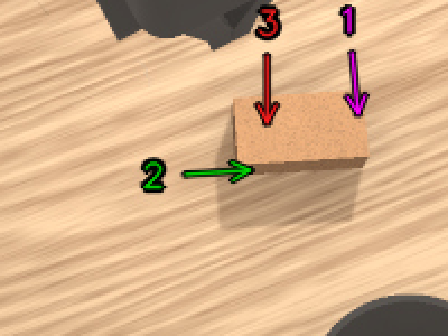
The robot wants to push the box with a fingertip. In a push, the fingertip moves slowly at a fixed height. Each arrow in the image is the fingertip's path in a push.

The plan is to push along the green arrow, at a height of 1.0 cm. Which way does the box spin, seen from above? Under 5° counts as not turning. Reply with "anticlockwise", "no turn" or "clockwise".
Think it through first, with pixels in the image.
The push goes from (185, 174) to (249, 170).
In the image, it goes mostly right.
The center of mass is at (298, 133).
The push's line passes below the center of mass.
Pushing right, below the center of mass, turns it counterclockwise.
Answer: anticlockwise
